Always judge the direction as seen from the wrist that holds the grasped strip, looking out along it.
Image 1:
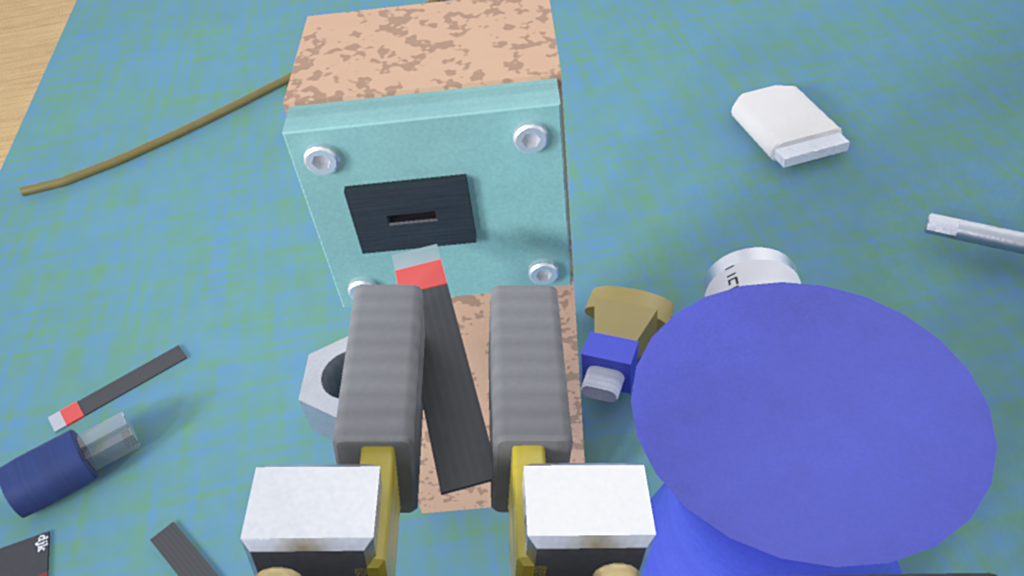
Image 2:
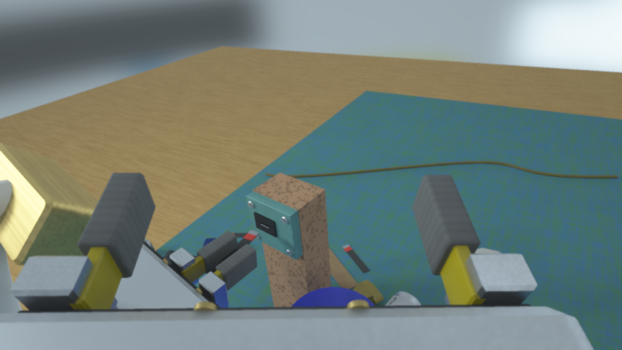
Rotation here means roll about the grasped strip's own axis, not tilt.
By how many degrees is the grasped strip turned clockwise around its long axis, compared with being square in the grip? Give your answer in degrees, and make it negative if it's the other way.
-9
